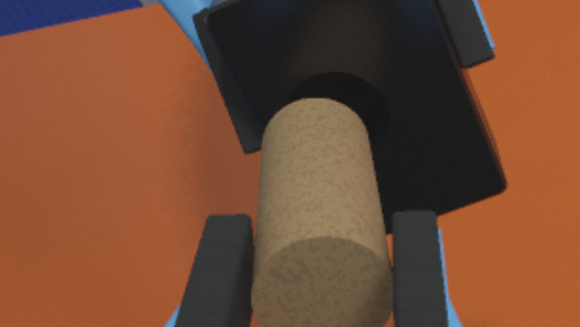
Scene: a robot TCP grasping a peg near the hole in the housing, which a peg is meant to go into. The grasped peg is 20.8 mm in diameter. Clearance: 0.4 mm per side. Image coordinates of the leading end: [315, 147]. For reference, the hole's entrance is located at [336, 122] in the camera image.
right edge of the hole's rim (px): [389, 128]
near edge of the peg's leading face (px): [321, 98]
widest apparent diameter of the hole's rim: 107 px
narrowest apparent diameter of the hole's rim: 97 px
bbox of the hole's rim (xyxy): [282, 72, 390, 169]
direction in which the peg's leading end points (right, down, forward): [-0.09, -0.46, 0.88]
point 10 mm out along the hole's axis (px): [334, 144]
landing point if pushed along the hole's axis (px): [318, 132]
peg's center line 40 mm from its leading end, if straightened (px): [299, 263]

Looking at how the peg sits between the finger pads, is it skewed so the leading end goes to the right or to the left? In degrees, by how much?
left, 5°

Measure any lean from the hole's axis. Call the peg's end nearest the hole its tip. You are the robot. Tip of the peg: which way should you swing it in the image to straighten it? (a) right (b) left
a

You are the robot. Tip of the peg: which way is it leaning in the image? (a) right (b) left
b

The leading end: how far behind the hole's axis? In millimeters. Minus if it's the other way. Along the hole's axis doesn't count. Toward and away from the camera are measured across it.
3
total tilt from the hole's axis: 5°
